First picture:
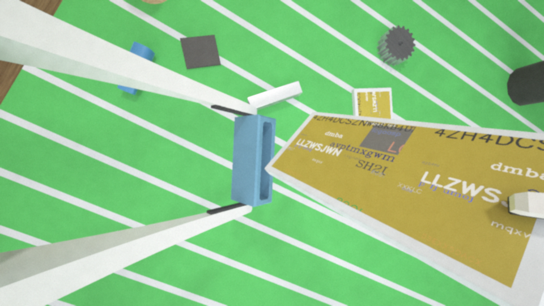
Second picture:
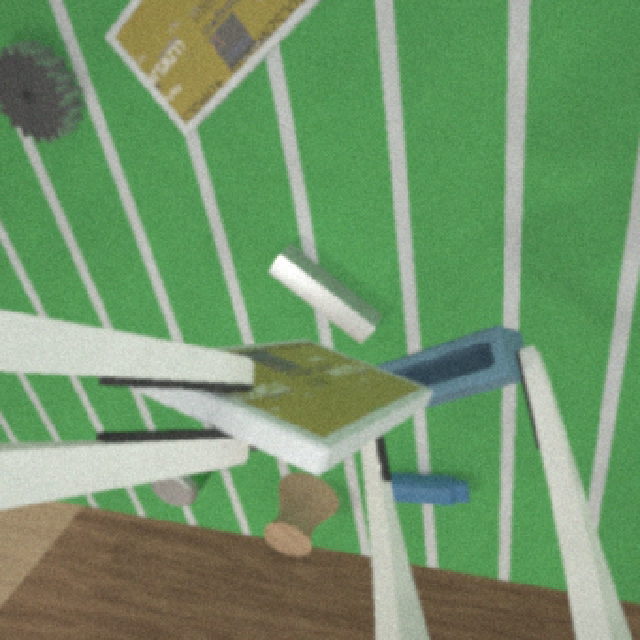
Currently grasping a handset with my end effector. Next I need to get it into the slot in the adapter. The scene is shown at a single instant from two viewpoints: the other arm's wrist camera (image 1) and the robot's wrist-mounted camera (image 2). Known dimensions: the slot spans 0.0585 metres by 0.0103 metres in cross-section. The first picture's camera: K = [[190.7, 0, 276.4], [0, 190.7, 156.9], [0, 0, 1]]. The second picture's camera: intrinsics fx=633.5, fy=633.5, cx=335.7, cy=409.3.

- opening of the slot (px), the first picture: [266, 161]
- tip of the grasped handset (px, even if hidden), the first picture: [291, 141]
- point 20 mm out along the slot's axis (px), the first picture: [287, 163]
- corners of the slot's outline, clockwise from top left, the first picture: [263, 121], [272, 123], [269, 198], [259, 200]
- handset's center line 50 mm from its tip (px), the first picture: [356, 160]
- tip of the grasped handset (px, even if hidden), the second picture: [364, 371]
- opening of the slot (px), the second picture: [423, 373]
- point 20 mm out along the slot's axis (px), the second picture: [399, 370]
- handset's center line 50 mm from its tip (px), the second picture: [316, 385]
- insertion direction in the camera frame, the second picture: [0.57, 0.01, 0.82]
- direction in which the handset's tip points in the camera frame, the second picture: [0.35, -0.14, 0.93]
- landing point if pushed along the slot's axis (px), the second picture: [389, 374]
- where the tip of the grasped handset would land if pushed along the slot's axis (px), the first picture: [271, 141]
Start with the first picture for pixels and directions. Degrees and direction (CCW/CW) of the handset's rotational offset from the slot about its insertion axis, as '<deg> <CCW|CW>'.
38 CW
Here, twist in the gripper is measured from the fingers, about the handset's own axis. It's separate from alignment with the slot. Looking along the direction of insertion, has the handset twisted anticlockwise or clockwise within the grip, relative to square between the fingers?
clockwise
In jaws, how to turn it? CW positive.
-18°
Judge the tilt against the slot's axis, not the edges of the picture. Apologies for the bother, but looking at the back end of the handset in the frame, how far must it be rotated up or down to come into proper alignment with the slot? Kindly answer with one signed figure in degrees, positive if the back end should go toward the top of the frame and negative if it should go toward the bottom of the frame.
+11°
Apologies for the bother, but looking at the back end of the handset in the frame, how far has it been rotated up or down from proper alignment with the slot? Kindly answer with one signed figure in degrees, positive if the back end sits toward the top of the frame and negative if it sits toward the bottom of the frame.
-11°
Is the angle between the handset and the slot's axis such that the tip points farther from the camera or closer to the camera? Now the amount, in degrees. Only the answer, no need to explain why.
farther, 12°
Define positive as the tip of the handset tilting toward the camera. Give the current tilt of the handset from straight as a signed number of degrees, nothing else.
-12
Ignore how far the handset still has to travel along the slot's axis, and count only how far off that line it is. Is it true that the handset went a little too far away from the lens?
Yes
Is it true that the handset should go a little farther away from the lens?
No
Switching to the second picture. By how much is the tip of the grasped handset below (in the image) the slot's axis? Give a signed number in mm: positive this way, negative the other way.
+1.8
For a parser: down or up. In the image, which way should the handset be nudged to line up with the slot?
up
